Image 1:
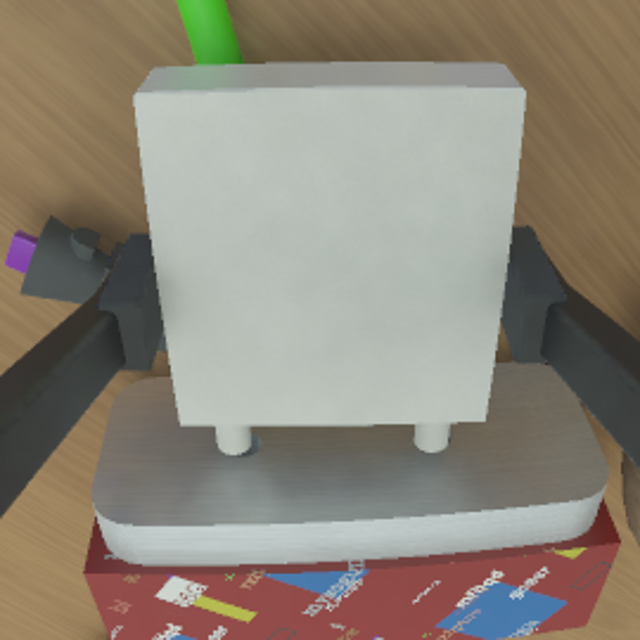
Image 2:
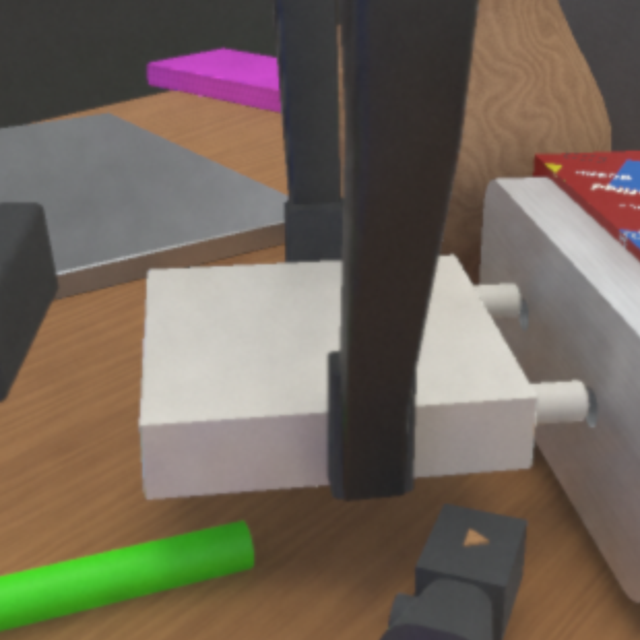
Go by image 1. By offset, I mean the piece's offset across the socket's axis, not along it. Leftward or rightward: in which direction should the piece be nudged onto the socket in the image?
Rightward
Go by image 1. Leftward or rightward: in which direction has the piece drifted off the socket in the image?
Leftward
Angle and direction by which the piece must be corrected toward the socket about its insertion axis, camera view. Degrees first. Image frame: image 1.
3° counterclockwise
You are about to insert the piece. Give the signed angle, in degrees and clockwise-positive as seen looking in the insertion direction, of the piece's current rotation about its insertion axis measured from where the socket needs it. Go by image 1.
+3°
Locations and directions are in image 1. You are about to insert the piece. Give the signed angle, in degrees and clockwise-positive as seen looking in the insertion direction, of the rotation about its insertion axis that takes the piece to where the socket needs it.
-3°
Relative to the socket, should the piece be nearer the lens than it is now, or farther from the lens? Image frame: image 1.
Farther
